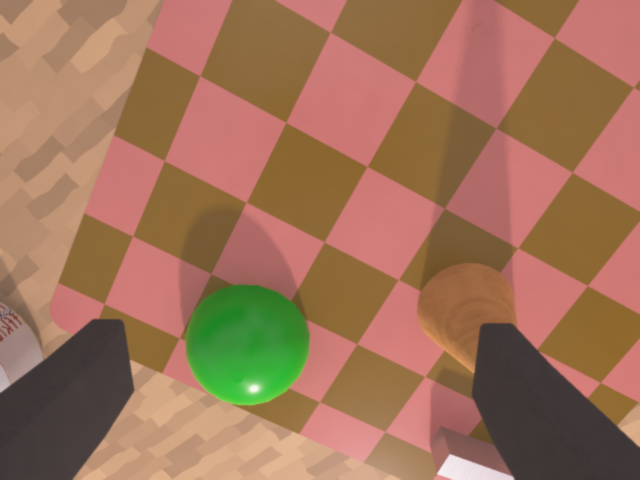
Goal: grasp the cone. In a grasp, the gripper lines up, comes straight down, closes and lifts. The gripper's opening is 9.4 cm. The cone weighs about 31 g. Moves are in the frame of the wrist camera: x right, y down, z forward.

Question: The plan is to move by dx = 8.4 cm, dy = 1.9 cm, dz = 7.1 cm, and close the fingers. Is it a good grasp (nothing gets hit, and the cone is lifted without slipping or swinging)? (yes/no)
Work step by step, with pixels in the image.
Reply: Open fingertips: (395, 359) and (620, 362)
Their height above the table: 4.5 cm
Way in: clear.
The fingers overlap it by 2.5 cm from their tips.
Width at the pads: 2.1 cm
Once gripped, the pads press on it about 15° from head-on.
Weight: about 31 g
Center of mass: (477, 327), 0.0 cm horizontally from the middle of where it's gripped
The pads can hold that.
Answer: yes

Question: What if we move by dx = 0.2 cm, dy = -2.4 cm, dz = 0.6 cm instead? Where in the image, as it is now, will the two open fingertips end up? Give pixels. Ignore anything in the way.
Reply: (143, 268) and (474, 271)

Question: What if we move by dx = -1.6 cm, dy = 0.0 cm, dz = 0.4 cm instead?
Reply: (78, 354) and (414, 358)

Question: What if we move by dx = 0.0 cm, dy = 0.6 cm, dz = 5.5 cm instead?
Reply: (186, 338) and (428, 341)
